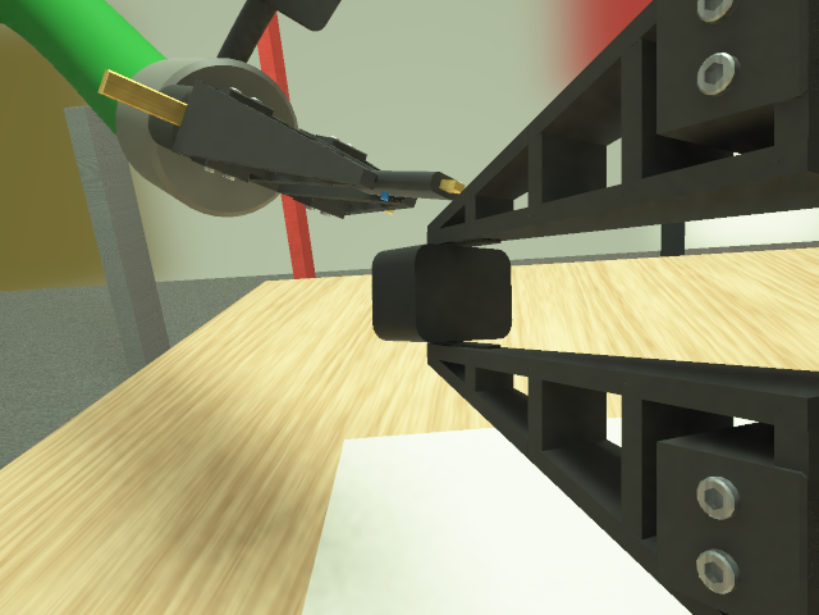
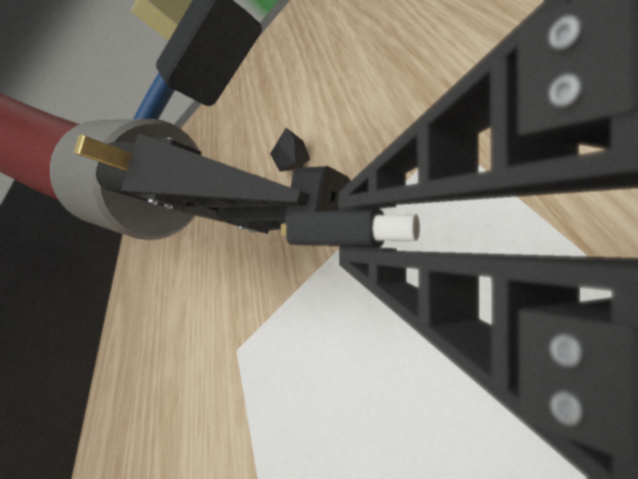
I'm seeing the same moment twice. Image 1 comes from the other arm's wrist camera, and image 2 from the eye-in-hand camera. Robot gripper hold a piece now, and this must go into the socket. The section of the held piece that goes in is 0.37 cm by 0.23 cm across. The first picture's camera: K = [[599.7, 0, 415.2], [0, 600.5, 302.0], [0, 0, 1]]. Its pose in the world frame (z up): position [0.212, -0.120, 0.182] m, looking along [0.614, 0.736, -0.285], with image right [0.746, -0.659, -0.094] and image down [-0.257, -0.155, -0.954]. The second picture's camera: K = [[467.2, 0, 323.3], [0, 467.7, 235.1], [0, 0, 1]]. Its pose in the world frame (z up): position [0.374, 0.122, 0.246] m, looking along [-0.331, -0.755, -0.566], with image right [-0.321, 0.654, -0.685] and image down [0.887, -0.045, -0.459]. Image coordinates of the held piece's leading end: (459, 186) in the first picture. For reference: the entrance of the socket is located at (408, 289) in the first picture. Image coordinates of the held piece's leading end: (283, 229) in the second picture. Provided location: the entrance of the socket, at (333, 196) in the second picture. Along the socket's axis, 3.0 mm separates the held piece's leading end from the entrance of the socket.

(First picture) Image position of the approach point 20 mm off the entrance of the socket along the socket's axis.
(361, 293)
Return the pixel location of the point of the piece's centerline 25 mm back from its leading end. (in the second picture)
(330, 228)
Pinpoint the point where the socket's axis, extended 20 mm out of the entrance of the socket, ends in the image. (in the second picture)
(375, 195)
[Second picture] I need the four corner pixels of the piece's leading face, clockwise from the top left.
(281, 224), (286, 224), (286, 234), (281, 234)
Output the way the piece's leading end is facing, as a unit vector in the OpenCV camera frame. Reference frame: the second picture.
[-0.63, 0.00, 0.78]
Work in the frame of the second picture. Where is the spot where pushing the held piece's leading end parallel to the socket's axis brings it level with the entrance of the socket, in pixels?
(277, 229)
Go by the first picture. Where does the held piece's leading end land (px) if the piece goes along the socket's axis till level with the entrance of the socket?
(467, 184)
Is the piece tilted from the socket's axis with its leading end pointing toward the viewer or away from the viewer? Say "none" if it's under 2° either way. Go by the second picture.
away
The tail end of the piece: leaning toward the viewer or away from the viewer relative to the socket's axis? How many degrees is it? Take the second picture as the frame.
11.6° toward
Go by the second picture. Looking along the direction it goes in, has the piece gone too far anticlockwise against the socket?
Yes
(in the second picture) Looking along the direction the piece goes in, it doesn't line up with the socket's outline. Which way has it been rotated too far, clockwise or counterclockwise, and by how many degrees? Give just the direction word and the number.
counterclockwise 12.8
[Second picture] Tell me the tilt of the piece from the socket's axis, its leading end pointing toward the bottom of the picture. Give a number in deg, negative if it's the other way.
2.7
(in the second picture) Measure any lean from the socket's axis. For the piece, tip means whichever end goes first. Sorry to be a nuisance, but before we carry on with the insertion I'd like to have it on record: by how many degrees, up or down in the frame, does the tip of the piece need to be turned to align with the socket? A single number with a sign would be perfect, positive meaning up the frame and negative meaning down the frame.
+2.7°
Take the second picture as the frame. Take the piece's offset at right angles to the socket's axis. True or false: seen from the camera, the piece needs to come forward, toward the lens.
False
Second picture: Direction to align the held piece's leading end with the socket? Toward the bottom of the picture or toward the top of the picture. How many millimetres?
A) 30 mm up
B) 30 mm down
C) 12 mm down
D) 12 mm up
D
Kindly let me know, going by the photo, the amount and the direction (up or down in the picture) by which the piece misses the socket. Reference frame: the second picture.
Down, 12 mm
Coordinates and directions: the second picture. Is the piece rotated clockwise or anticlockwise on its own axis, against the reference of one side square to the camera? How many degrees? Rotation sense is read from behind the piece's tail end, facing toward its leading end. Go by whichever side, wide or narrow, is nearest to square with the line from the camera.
Hard to tell from this view: somewhere between 10.0° clockwise and 31.0° anticlockwise. A closer look or another angle would help.
